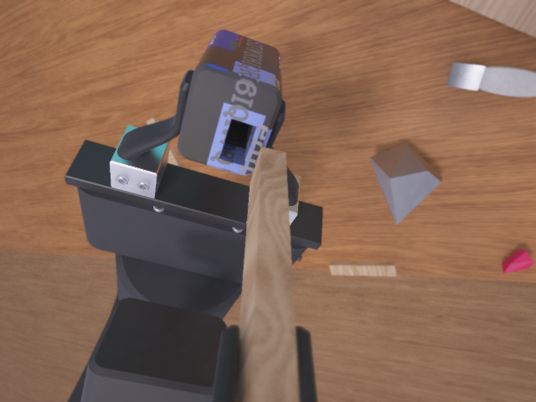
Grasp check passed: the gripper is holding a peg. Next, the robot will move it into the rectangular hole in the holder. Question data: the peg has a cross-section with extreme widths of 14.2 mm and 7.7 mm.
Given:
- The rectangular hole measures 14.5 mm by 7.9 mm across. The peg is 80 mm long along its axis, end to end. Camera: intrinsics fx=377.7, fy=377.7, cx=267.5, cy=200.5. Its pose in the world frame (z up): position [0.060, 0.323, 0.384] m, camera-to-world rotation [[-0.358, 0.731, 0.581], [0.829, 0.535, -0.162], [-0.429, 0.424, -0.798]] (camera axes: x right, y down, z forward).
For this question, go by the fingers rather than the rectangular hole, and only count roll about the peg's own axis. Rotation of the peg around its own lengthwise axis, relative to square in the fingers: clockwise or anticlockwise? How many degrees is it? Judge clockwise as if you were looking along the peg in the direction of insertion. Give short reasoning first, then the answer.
Across its tip, its midline runs from (255,165) to (279,171)
Square in the fingers, that would run from (255,168) to (279,168)
So it's rolled about 15° clockwise
=> 15° clockwise

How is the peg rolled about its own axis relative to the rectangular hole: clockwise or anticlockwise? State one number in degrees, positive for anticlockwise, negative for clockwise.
3

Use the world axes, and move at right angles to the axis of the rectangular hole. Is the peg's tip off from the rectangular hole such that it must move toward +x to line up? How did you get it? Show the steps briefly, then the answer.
Move to the right ≈ -10.0 mm, along [-0.25, 0.87, -0.43]
Move further from the camera ≈ -5.6 mm, along [0.97, 0.24, -0.08]
x: -10.0 × -0.25 + -5.6 × 0.97 = -2.9 mm
=> No

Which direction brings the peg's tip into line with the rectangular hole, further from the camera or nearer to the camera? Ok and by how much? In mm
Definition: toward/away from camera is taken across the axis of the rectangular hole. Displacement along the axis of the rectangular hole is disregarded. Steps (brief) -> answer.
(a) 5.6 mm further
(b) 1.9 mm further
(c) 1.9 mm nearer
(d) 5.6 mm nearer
Tip at (267,168), rectangular hole at (237,143)
Gap along the axis ≈ 3.7 mm
Pushed straight in, it lands at (267,162)
Its miss has a component of 15.7 px further from the camera
Scale that way ≈ 2.78 px/mm
Offset = 15.7 / 2.78 = 5.6 mm
=> d

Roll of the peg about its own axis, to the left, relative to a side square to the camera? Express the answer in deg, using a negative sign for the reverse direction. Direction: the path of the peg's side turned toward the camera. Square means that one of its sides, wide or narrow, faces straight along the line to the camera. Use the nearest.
-15

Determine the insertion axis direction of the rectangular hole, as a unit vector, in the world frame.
[0.03, -0.43, -0.90]

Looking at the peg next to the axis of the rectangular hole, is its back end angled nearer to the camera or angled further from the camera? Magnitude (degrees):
3° further

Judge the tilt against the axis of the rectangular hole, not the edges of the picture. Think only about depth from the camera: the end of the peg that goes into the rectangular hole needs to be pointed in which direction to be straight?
Away from the camera

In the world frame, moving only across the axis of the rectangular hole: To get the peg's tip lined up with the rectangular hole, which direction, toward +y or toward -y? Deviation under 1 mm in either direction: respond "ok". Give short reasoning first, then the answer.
Move to the right ≈ -10.0 mm, along [-0.25, 0.87, -0.43]
Move further from the camera ≈ -5.6 mm, along [0.97, 0.24, -0.08]
y: -10.0 × 0.87 + -5.6 × 0.24 = -10.0 mm
=> -y

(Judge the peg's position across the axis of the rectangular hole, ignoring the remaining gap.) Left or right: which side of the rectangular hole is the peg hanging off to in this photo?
right

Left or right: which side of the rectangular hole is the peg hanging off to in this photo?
right

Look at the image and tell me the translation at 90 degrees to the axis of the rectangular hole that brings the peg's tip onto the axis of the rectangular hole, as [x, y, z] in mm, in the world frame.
[-2.9, -10.0, 4.7]

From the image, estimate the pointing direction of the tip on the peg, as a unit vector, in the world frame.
[-0.01, -0.46, -0.89]

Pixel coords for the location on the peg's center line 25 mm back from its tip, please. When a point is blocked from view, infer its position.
(266,222)

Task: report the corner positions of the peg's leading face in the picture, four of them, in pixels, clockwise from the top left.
(261,146), (285,152), (272,188), (249,183)

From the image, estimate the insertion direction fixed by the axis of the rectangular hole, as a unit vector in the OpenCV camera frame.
[0.02, -0.59, 0.81]
